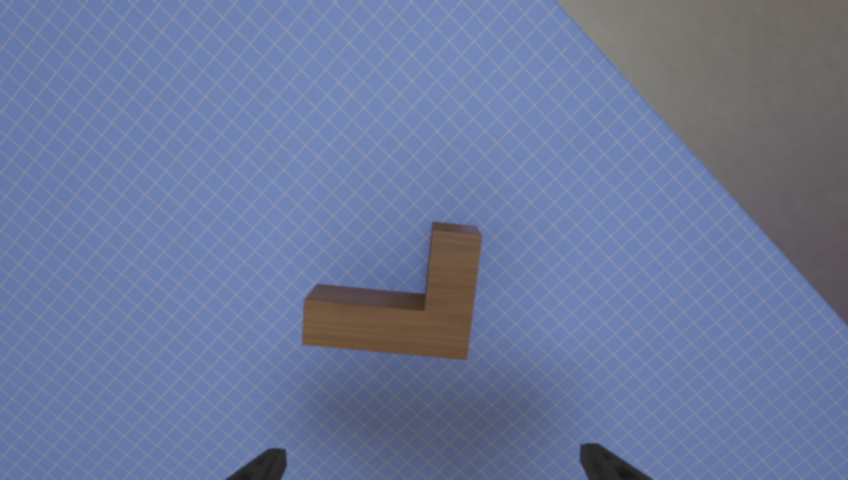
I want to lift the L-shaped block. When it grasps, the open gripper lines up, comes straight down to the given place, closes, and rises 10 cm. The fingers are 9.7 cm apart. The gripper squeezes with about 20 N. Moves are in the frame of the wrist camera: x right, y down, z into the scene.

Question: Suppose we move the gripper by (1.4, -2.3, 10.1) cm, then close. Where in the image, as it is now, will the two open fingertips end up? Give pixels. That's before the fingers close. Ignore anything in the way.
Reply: (366, 328) and (542, 324)

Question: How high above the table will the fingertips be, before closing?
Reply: 0.8 cm

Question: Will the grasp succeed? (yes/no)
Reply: no

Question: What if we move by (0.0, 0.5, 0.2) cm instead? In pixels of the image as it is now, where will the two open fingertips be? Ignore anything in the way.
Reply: (288, 469) and (577, 464)

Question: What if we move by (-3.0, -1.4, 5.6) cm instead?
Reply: (256, 367) and (470, 364)

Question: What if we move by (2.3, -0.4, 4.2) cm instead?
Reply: (370, 399) and (600, 395)

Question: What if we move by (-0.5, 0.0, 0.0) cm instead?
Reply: (271, 456) and (563, 451)
